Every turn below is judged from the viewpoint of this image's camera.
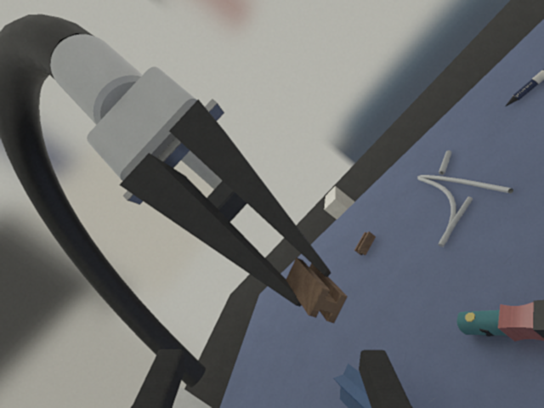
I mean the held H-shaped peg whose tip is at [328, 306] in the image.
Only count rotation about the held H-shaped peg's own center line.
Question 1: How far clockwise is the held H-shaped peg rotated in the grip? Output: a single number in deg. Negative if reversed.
-18.3
